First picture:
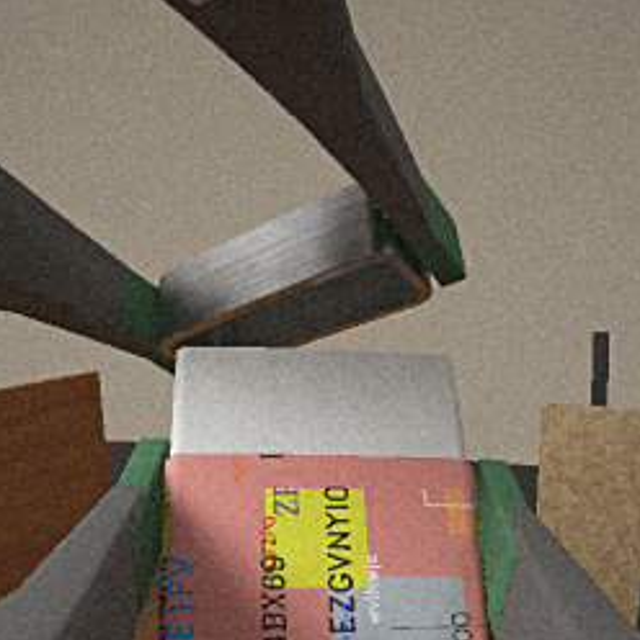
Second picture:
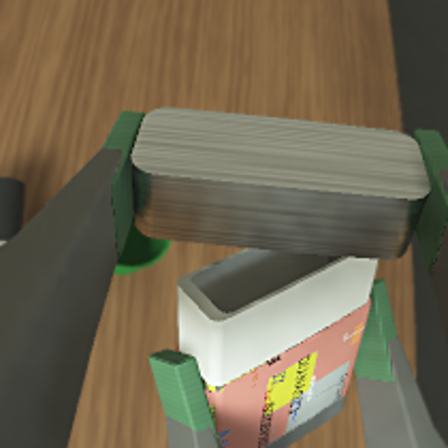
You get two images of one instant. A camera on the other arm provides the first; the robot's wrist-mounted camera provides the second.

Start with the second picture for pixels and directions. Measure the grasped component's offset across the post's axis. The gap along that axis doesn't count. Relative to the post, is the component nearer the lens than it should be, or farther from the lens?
Nearer
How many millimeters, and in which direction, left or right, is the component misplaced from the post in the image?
4 mm, left
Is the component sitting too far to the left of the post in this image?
Yes
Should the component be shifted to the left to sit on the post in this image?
No
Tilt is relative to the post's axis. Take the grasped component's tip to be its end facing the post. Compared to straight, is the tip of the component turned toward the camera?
No
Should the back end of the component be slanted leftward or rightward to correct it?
It should be slanted leftward.
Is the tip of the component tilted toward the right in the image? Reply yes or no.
no
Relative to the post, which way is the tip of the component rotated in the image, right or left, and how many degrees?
Left, 3 degrees
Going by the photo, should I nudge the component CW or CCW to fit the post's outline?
Nudge it 39° CCW.
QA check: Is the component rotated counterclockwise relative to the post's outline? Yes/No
No
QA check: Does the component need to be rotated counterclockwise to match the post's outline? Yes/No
Yes
